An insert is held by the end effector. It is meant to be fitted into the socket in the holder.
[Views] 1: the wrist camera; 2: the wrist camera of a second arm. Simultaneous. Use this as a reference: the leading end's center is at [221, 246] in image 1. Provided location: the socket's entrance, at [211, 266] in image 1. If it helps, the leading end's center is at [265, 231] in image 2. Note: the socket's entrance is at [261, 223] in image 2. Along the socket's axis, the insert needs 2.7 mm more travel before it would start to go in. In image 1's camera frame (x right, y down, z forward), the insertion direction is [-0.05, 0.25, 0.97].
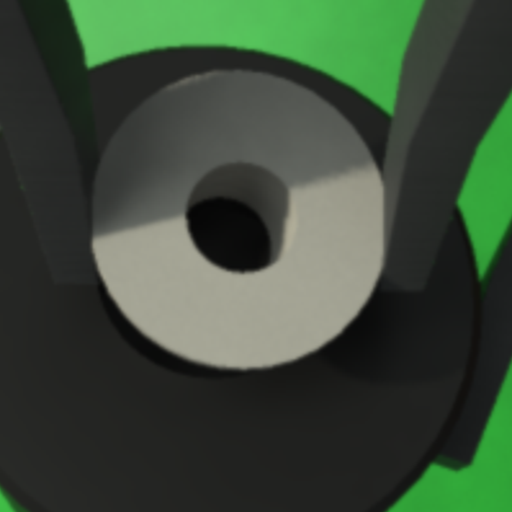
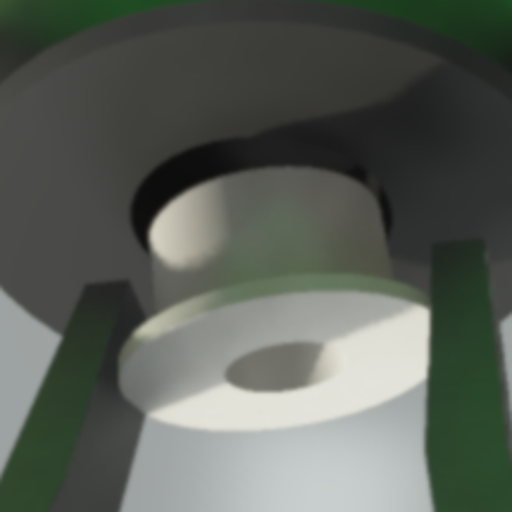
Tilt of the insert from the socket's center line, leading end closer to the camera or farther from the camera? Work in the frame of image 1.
Farther
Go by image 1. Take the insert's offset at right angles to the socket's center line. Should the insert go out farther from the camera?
No
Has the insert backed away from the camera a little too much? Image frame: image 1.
Yes
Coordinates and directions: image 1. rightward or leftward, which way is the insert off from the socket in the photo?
rightward
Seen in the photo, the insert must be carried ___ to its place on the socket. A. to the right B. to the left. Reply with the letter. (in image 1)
B
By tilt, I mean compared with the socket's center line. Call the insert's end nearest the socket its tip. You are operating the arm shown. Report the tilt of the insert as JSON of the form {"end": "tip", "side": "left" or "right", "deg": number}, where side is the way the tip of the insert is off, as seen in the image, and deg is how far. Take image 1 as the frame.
{"end": "tip", "side": "left", "deg": 7}
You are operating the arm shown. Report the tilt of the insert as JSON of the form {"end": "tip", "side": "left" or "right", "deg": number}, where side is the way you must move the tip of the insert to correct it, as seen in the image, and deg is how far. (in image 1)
{"end": "tip", "side": "right", "deg": 7}
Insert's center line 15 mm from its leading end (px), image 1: [238, 222]
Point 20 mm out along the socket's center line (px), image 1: [217, 209]
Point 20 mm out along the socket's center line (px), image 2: [257, 365]
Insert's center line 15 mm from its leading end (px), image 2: [282, 345]
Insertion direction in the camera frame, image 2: [0.01, -0.80, 0.59]
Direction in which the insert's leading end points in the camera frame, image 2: [-0.13, -0.87, 0.48]
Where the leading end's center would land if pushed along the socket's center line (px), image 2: [266, 212]
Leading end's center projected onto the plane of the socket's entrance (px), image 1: [220, 254]
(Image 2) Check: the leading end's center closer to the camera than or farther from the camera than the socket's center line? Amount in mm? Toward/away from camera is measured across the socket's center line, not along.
Closer, 2.1 mm
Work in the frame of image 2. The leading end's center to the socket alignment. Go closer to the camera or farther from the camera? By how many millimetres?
Farther, 2.1 mm
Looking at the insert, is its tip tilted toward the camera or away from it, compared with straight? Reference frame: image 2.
toward
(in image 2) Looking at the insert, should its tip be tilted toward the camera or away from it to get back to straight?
away
